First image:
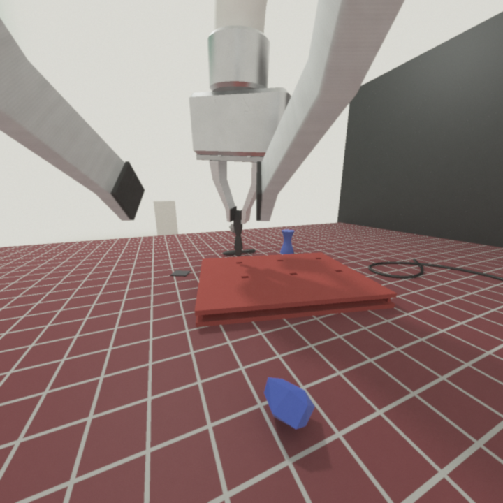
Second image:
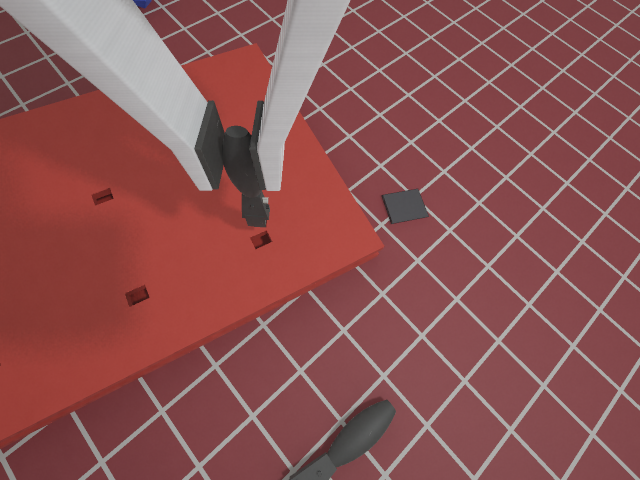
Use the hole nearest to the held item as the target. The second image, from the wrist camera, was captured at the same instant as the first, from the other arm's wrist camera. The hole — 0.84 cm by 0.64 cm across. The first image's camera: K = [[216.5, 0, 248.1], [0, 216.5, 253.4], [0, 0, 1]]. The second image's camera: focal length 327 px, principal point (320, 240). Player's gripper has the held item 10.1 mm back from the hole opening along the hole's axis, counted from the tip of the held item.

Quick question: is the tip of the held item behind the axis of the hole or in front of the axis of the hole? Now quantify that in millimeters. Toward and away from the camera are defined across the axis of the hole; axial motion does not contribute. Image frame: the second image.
3.4 mm behind
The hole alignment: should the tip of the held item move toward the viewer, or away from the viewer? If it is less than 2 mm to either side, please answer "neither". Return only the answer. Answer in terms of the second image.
Toward
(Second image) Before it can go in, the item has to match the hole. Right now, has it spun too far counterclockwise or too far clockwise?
clockwise
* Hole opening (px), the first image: (239, 262)
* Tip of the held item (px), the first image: (238, 256)
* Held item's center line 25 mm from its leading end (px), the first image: (238, 237)
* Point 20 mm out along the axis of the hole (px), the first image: (239, 248)
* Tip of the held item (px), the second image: (258, 223)
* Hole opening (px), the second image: (261, 239)
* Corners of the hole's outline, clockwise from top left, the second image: (249, 237), (266, 230), (272, 241), (255, 249)
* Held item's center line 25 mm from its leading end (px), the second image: (252, 196)
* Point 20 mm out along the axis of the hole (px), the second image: (256, 221)
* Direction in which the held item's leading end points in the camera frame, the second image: [-0.08, 0.37, 0.93]
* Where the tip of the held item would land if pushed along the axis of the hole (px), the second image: (260, 232)
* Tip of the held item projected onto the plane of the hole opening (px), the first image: (238, 263)
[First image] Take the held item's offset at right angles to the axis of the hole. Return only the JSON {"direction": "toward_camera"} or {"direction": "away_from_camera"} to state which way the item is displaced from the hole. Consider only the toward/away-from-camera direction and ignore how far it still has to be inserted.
{"direction": "toward_camera"}
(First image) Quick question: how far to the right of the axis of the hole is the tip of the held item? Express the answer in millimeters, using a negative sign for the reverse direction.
-1.0
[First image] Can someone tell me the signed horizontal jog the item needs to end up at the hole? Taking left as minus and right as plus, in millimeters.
+1.0 mm
